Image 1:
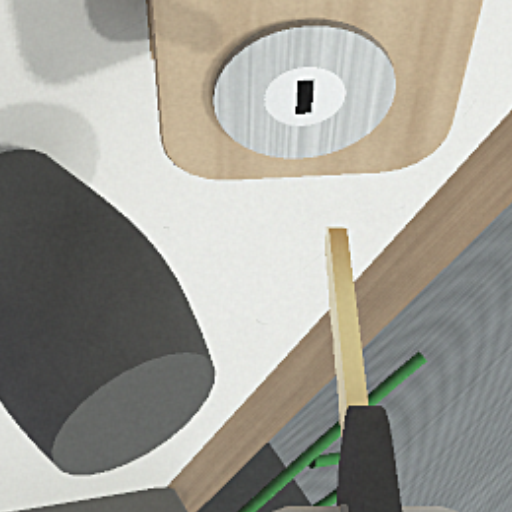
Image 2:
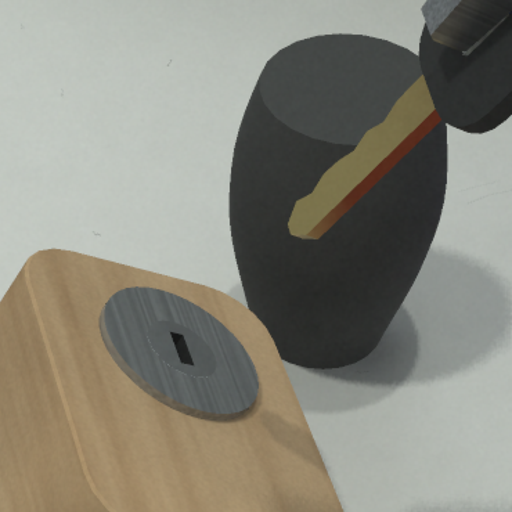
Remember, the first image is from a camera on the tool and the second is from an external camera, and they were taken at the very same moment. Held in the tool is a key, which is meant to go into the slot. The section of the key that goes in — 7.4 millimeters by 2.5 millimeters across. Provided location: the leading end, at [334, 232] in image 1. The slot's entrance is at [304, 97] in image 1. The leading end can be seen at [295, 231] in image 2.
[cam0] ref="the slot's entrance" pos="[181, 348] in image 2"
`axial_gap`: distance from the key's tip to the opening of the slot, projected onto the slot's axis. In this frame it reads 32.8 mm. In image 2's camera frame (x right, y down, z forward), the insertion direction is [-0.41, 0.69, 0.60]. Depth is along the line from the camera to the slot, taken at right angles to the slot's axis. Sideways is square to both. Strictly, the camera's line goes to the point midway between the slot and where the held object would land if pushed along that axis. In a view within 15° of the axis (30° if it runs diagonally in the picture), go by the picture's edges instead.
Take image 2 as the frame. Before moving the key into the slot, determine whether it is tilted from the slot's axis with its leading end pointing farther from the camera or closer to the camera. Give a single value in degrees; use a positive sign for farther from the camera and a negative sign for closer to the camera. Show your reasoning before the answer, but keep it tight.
If it were straight, the key would be seen about 63° from end-on
It's seen about 59° from end-on
Its tail end leans 63 - 59 = 4° closer to the camera, so its leading end points farther from the camera
Answer: 4

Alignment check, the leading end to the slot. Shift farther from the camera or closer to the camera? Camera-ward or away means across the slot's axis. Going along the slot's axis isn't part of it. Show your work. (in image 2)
Image 2: leading end at [295, 231], slot at [181, 348]
Image 1: leading end at [334, 232], slot at [304, 97]
Let g be the gap along the axis, d the offset away from image 2's camera, and s the offset to the right in image 2
s ≈ 3.6 mm
In image 2 it looks 25.6 mm out along the axis: 0.85 g + 0.52 d = 25.6
In image 1 it looks 1.0 mm across the axis (right is positive): -0.74 d - 0.67 s = 1.0
Solving: g = 32.9 mm, d = -4.6 mm
Answer: Farther

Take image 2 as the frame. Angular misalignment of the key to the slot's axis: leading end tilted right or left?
Left

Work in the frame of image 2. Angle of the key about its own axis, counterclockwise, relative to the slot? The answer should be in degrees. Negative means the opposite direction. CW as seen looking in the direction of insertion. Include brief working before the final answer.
Across its leading end, its midline runs from [289, 229] to [301, 233]
Matched to the slot, that would run from [289, 229] to [301, 233]
So it's rolled about 0°
Answer: 0
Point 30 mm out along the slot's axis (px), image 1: [328, 241]
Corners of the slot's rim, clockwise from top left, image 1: [297, 80], [314, 79], [311, 113], [295, 113]
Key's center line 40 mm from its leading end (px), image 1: [362, 491]
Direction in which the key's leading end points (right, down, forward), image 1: [0.00, -0.67, 0.74]
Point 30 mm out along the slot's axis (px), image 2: [275, 220]
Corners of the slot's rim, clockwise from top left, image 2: [169, 331], [183, 335], [194, 366], [180, 362]
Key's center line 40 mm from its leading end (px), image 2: [465, 64]
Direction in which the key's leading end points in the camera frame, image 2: [-0.49, 0.57, 0.66]
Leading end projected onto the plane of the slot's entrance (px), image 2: [190, 372]
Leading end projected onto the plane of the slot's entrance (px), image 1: [307, 70]
